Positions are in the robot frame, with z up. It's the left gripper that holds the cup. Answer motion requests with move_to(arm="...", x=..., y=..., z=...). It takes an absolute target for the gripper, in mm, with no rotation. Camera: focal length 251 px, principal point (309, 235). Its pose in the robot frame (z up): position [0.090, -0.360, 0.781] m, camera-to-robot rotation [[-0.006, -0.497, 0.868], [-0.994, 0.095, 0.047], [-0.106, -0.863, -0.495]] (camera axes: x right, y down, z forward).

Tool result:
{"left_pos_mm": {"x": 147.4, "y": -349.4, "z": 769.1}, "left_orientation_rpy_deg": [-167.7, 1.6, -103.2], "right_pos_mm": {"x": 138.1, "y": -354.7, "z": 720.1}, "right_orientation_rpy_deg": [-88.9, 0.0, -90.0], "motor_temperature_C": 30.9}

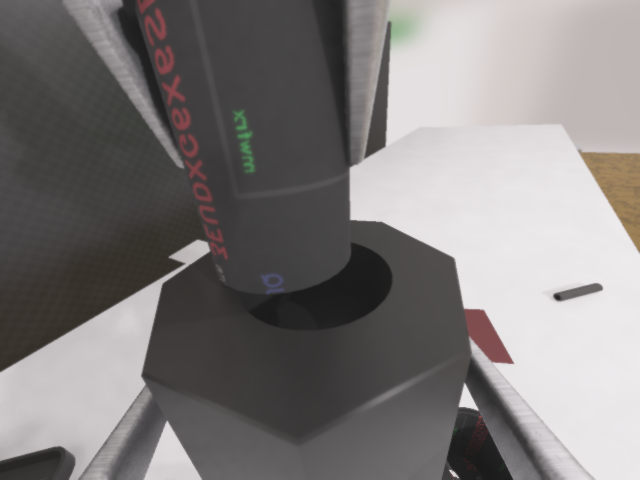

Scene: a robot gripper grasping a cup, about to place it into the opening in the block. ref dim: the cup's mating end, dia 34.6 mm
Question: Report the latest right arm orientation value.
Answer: [-88.9, 0.0, -90.0]
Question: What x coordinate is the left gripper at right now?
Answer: 147.4
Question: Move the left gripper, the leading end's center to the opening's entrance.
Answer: move_to(arm="left", x=142.0, y=-356.9, z=766.1)
